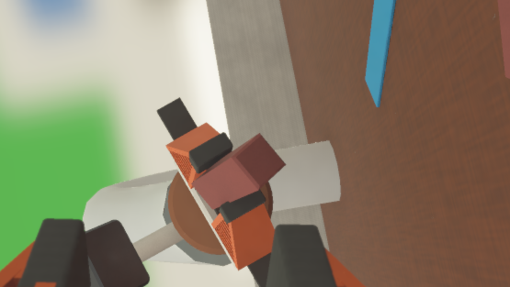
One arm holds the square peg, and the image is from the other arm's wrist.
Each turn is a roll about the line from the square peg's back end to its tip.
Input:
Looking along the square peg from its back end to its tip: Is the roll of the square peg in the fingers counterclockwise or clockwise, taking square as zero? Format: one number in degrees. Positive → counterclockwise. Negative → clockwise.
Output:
-13
